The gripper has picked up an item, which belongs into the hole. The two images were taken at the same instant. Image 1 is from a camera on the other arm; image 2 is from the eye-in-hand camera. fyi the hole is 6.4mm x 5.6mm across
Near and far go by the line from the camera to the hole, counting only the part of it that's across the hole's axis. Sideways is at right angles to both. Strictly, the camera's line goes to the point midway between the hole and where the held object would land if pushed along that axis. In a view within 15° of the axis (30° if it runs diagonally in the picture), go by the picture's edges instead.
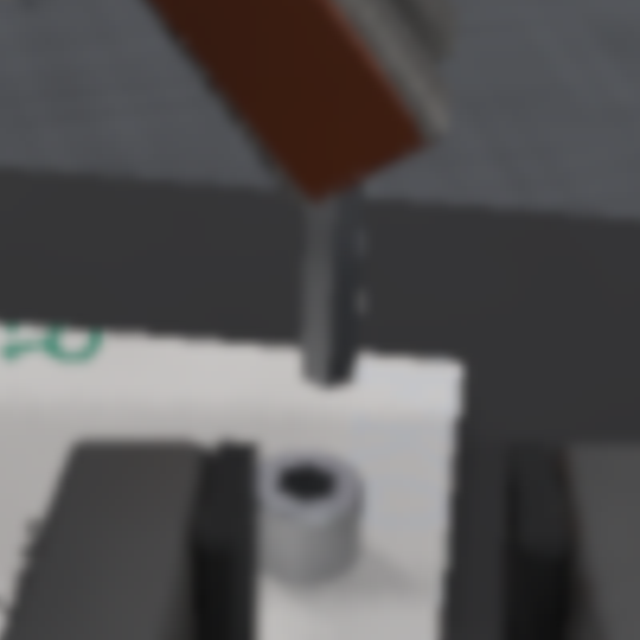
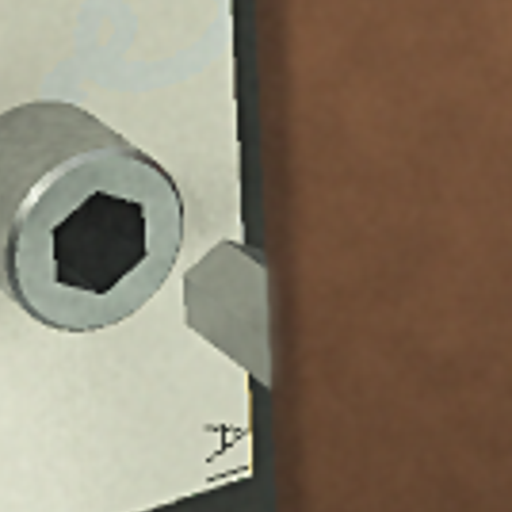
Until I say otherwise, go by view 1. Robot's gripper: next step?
Shift the item 1.5 mm left and 1.7 mm closer to the camera. Then slide it straight in.
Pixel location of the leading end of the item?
[328, 375]
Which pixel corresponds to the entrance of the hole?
[306, 482]
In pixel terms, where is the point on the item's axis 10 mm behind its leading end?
[333, 283]
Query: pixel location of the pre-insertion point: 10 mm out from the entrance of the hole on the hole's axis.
[311, 395]
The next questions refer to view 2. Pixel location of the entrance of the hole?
[99, 243]
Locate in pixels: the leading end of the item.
[222, 285]
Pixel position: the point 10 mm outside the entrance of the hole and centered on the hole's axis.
[190, 314]
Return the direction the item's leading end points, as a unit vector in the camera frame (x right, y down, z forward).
[-0.60, -0.37, 0.71]
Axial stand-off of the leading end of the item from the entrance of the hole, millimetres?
11.1 mm
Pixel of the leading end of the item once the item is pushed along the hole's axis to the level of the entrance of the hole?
[120, 207]
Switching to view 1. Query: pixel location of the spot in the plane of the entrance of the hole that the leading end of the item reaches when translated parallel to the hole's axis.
[323, 472]
